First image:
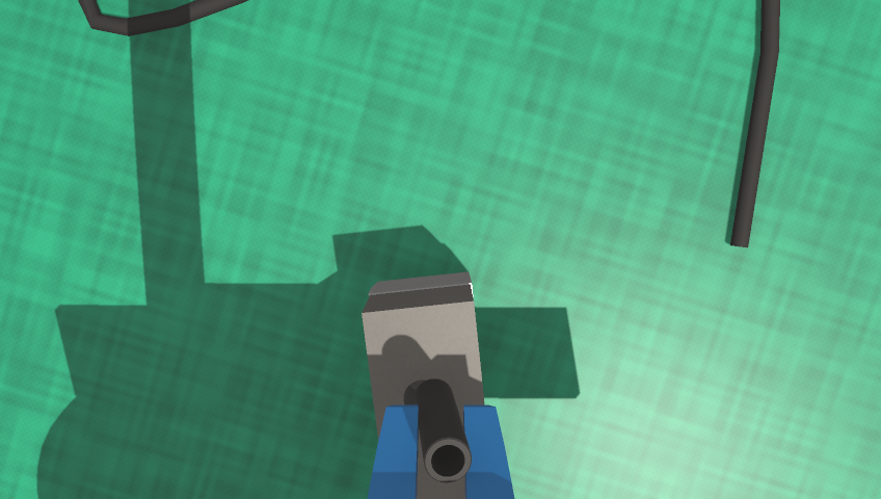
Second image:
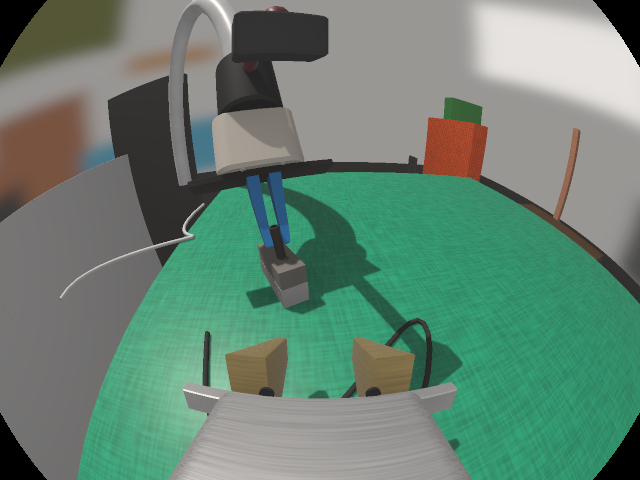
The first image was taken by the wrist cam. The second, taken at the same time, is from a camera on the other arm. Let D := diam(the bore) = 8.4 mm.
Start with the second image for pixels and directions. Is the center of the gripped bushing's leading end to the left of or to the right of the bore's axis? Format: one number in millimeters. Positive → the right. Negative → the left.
-2.1
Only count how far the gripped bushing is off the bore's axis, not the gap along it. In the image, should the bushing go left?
No
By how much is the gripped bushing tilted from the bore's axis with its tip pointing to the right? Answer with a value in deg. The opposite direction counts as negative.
+5
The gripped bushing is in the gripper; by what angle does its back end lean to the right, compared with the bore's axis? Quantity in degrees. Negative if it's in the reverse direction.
-5
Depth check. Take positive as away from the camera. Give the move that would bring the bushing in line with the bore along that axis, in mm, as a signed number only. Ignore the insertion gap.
+1.7
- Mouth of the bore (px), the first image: (422, 398)
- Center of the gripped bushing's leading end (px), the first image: (433, 397)
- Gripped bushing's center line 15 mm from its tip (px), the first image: (440, 426)
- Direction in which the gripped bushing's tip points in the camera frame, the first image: [-0.09, -0.16, 0.98]
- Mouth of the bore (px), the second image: (284, 258)
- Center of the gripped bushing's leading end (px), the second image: (281, 256)
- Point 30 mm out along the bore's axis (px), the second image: (279, 226)
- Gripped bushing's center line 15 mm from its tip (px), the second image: (277, 241)
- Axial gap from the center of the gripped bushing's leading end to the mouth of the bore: 2.6 mm
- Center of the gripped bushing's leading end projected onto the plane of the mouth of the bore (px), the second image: (281, 259)
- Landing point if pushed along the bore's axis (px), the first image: (433, 392)
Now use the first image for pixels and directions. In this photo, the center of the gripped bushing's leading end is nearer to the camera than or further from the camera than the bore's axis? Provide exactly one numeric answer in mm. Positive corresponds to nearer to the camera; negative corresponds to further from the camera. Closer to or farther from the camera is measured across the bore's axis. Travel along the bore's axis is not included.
+1.4
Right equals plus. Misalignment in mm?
2.3 mm
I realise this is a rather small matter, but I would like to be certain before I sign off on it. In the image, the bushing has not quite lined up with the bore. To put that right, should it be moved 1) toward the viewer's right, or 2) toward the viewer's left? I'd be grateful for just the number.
2
